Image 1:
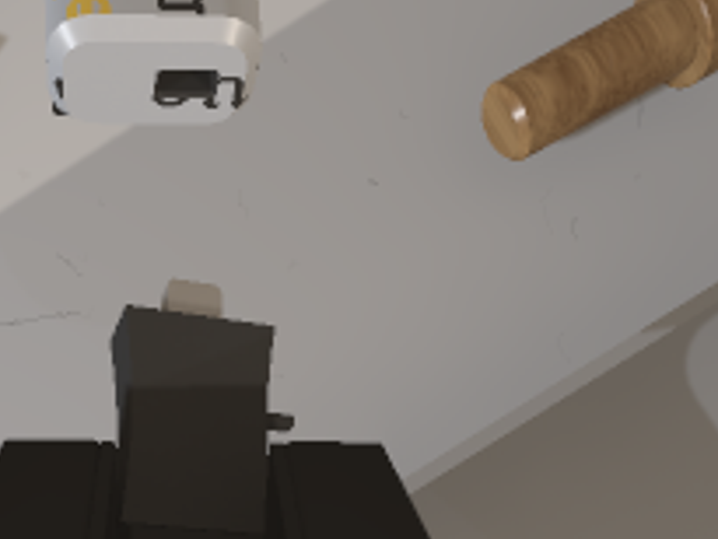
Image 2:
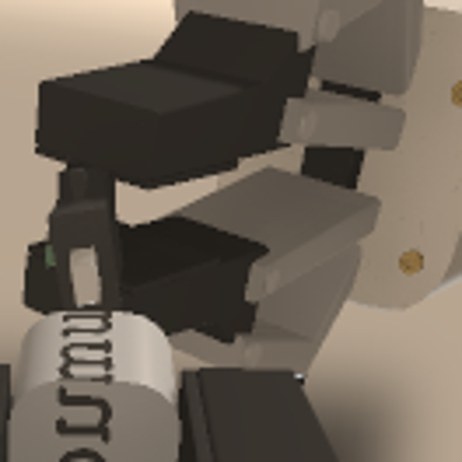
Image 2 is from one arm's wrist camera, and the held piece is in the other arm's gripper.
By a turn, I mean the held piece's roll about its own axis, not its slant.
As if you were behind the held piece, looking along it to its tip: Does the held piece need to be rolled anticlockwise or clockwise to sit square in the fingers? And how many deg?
15.0° anticlockwise

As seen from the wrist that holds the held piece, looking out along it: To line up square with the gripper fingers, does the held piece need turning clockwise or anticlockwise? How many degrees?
15.0° anticlockwise

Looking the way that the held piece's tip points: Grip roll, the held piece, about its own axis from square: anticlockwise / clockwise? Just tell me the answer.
Clockwise

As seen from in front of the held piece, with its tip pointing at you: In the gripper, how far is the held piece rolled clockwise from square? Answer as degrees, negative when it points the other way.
-15.0

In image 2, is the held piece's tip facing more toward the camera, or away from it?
Toward
